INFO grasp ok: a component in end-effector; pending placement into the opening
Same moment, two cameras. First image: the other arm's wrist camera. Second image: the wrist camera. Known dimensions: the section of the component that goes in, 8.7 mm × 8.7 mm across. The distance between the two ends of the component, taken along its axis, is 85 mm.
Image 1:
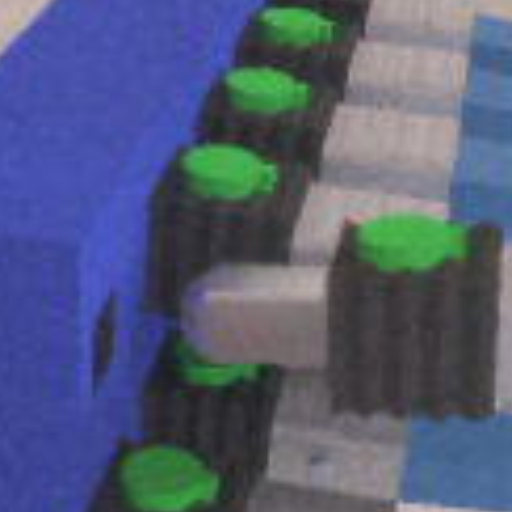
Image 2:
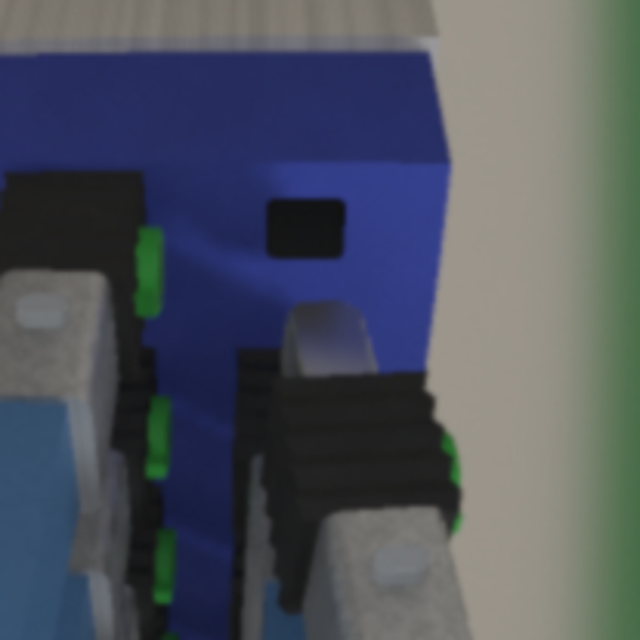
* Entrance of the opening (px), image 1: (104, 339)
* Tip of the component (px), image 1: (187, 312)
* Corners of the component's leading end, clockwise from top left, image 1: (190, 280), (194, 323), (184, 344), (180, 300)
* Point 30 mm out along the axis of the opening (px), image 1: (370, 383)
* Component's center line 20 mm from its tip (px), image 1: (362, 317)
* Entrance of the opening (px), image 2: (305, 229)
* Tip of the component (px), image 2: (316, 318)
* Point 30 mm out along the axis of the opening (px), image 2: (309, 422)
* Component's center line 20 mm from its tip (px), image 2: (346, 449)
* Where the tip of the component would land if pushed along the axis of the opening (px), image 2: (314, 271)
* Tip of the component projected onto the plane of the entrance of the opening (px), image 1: (119, 301)
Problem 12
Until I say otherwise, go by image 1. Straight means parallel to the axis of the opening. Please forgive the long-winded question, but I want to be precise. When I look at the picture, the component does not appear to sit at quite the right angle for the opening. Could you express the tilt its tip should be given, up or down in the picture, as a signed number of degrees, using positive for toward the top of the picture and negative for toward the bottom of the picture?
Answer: +7°
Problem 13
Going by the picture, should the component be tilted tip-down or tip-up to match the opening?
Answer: tip-up
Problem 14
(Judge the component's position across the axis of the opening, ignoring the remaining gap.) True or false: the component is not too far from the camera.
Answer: False
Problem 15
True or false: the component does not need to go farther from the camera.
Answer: True
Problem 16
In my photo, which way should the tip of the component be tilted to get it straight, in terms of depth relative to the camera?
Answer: Toward the camera
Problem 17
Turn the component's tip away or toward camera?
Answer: toward
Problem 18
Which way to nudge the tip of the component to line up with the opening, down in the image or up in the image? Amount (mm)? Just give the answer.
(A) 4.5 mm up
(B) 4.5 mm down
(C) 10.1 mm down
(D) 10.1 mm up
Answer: B
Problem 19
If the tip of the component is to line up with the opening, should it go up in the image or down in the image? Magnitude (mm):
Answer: 4.5 mm down
